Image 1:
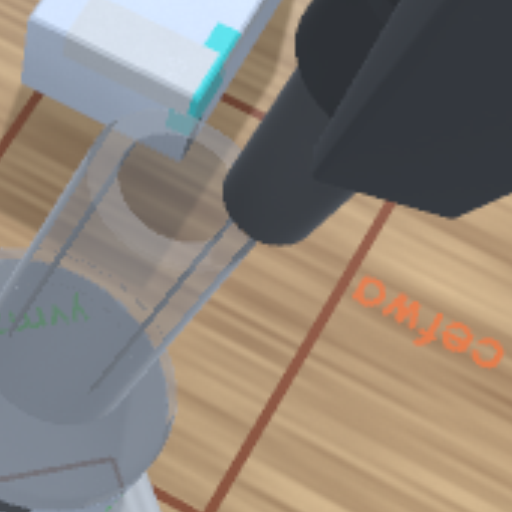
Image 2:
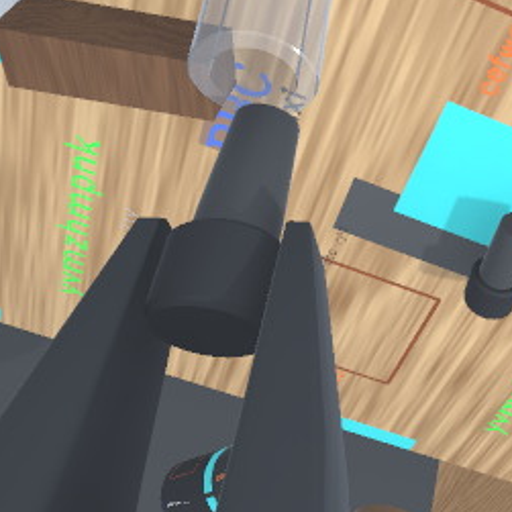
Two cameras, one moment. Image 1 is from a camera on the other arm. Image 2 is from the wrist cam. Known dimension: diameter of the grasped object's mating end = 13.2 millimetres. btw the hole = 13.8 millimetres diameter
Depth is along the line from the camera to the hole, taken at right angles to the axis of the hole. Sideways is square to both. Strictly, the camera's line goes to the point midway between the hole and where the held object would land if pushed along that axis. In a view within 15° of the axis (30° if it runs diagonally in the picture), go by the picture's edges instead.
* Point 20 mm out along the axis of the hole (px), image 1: [261, 73]
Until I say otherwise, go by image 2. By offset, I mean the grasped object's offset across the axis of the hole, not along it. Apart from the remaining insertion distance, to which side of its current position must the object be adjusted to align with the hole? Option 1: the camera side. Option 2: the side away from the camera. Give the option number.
1
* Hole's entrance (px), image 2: [253, 78]
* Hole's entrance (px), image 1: [178, 187]
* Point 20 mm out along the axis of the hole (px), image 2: [233, 179]
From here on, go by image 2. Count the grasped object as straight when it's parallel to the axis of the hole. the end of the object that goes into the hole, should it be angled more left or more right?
left
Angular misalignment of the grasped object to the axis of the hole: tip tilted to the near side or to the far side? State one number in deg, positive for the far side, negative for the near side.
0
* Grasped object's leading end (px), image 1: [270, 200]
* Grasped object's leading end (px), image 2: [266, 125]
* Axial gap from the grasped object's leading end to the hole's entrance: 1.8 mm
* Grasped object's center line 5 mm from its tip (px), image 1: [290, 176]
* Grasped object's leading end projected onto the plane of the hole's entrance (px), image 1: [263, 209]
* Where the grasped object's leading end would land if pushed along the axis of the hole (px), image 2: [268, 116]
